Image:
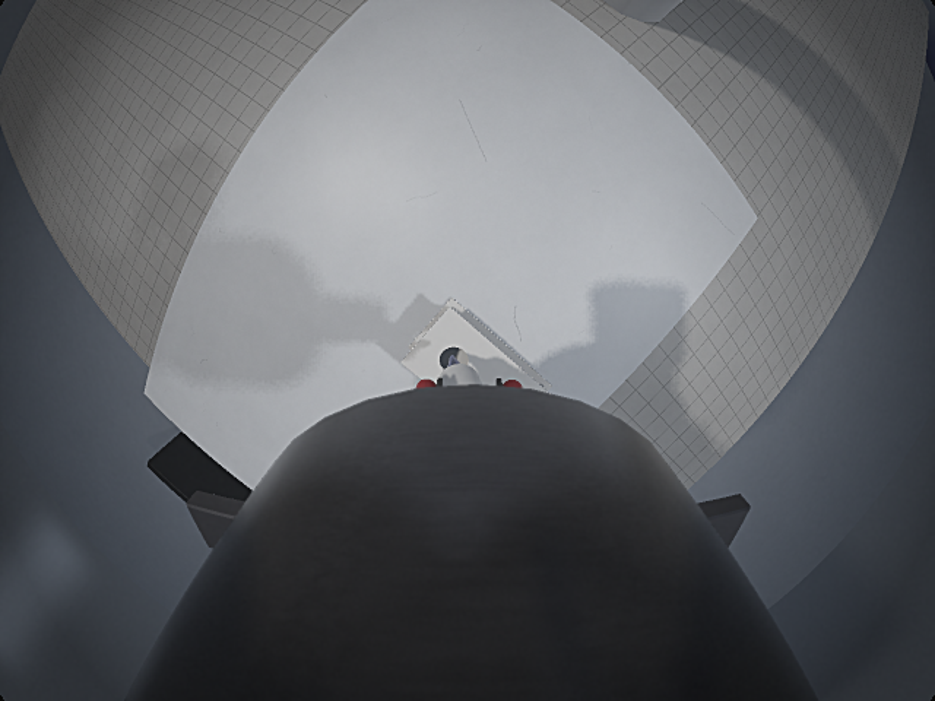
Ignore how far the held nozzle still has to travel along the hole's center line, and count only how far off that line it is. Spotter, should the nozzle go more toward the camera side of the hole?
No
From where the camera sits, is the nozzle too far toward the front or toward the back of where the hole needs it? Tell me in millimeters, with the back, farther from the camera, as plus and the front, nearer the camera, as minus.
-9 mm
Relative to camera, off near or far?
Near
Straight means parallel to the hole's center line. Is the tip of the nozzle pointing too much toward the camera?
Yes
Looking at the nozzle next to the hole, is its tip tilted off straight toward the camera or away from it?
Its tip is tilted off toward the camera.
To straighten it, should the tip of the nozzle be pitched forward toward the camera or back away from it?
The tip should be pitched back away from the camera.
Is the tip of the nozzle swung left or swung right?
It's swung left.
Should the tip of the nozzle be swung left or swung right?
It should be swung right.
